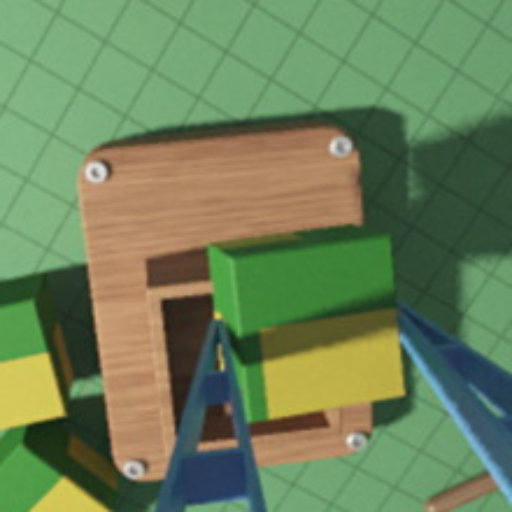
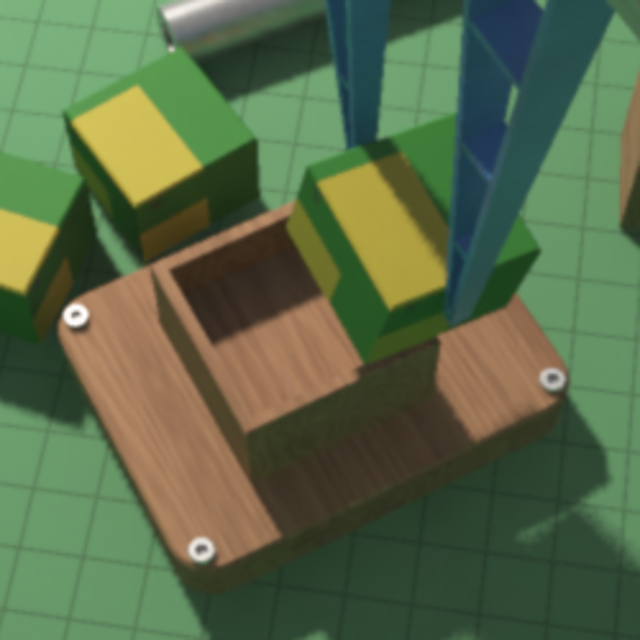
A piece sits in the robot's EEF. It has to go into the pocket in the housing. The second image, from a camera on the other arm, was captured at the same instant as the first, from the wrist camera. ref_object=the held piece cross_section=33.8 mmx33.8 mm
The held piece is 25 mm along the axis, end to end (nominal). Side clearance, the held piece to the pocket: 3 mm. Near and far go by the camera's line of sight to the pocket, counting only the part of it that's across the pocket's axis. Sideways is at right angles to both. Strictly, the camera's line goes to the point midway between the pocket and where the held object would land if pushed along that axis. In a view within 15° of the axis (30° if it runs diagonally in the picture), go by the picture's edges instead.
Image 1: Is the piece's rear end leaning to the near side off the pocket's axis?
yes

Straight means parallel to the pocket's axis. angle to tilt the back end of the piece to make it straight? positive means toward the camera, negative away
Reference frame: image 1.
-6°

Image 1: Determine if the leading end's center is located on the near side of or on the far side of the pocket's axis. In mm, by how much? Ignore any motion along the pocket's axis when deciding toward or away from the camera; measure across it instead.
near side, 16 mm

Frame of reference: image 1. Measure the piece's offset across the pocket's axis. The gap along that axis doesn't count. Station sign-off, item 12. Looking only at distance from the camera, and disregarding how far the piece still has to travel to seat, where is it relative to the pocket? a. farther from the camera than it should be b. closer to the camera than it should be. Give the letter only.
b

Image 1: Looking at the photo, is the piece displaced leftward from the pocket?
No

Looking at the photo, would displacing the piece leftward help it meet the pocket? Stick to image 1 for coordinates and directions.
Yes

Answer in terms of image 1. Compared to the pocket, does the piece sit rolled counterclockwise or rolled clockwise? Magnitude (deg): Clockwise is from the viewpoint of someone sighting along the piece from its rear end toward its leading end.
0°
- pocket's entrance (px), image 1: [247, 364]
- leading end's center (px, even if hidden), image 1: [286, 305]
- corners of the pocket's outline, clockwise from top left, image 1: [159, 298], [322, 280], [331, 427], [176, 446]
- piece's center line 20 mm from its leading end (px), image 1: [313, 323]
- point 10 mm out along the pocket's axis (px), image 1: [253, 382]
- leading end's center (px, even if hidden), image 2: [395, 269]
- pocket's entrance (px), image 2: [293, 302]
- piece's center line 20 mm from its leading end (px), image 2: [419, 218]
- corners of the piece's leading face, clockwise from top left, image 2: [289, 230], [425, 180], [501, 307], [364, 363]
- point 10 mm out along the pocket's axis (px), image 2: [292, 277]
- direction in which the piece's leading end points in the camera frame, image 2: [-0.15, 0.40, 0.90]
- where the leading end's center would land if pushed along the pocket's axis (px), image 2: [393, 298]
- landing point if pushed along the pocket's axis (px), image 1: [278, 288]

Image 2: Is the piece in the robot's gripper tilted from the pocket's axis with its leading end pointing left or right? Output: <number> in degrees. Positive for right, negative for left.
-11
